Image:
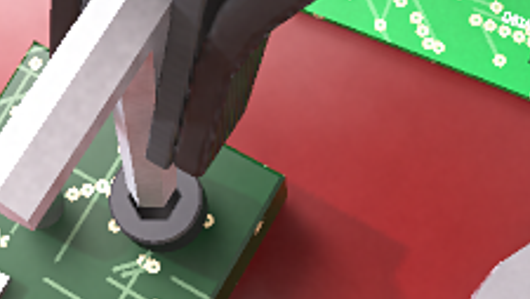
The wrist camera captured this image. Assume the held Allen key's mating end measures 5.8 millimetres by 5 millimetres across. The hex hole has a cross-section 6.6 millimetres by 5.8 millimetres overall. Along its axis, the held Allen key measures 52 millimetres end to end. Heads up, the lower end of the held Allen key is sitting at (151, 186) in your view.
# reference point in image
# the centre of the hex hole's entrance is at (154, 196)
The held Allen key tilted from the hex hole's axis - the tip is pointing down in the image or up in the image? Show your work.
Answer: Tip at (151, 186)
50 mm back along its center line: (131, 5)
If it were straight, that would be at (52, 47)
The difference has a component of 37.0 px up in the image
At about 13.02 px/mm, that's 37.0 / 13.02 = 2.8 mm
Its top leans asin(2.8 / 50) = 3° that way, so its tip points down in the image
Final answer: Down
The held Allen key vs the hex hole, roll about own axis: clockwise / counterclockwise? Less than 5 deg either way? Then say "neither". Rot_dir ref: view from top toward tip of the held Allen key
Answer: neither
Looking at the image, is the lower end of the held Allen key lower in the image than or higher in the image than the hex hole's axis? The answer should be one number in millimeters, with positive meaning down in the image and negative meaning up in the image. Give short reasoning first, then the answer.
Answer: Tip at (151, 186), hex hole at (154, 196)
Gap along the axis ≈ 11.1 mm
Pushed straight in, it lands at (164, 203)
Its miss has a component of 7.6 px down in the image
Scale that way ≈ 7.71 px/mm
Offset = 7.6 / 7.71 = 1.0 mm
Final answer: +1.0
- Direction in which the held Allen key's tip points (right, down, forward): [0.13, 0.38, 0.92]
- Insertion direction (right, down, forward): [0.24, 0.32, 0.92]
